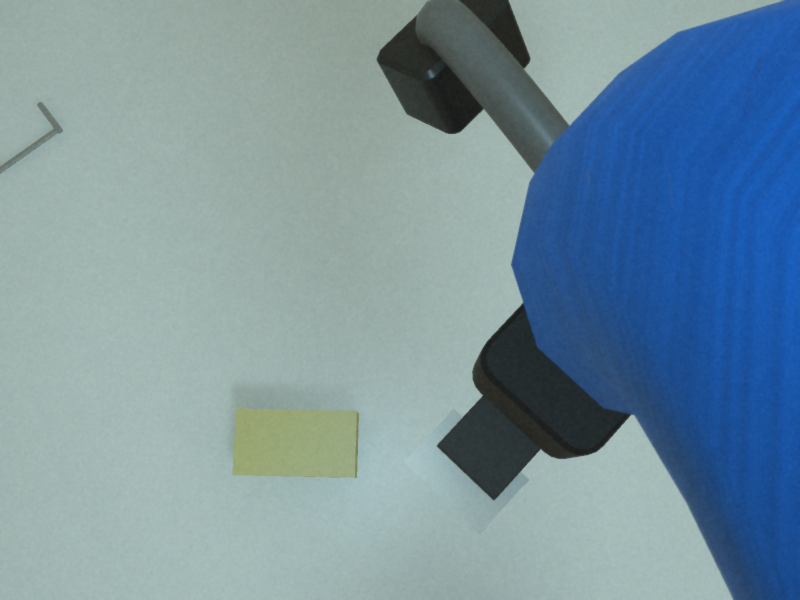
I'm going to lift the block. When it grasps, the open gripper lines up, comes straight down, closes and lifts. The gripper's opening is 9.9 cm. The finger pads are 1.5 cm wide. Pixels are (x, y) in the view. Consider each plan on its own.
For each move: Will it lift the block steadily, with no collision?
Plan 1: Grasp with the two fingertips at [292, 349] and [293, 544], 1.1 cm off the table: Yes.
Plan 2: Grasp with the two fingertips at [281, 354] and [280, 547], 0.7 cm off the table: Yes.
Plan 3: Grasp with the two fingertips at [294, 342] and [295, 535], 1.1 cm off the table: Yes.
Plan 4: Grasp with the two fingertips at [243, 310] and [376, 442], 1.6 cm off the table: No.
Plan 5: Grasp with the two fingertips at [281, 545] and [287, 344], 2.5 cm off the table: No.
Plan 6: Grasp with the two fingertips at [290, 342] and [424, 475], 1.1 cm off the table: No.
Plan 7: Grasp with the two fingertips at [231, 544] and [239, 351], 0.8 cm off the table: Yes.
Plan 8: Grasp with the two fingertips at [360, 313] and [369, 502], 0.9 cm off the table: No.
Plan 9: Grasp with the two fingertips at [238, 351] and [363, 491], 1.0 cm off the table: Yes.
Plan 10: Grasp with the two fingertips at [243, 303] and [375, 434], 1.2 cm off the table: No.
